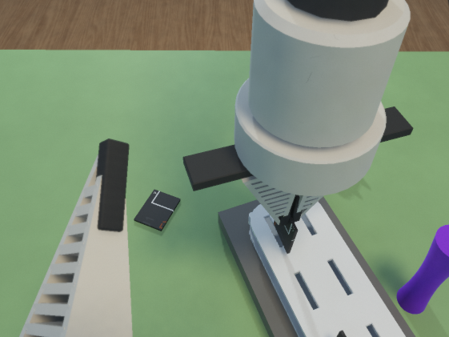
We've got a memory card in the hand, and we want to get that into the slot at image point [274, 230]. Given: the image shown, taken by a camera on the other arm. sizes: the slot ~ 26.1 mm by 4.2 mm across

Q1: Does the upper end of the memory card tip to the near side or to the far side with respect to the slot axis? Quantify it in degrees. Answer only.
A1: near side, 3°

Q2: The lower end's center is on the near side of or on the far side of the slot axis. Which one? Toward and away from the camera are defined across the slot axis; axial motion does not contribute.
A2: near side

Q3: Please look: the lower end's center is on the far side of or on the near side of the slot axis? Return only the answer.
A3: near side

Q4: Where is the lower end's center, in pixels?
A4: (281, 238)

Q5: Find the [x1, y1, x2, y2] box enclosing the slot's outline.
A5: [264, 215, 285, 247]

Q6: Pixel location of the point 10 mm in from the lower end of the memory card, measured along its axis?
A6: (283, 231)

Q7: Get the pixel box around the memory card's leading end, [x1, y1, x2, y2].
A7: [273, 222, 289, 254]

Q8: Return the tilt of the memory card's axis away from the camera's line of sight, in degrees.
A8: 29°

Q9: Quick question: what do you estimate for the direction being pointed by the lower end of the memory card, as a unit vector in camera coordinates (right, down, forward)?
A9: [-0.08, 0.62, 0.78]

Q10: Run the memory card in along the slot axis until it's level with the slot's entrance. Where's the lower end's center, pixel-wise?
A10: (280, 241)

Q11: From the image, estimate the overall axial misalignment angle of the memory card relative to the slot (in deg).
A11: 4°
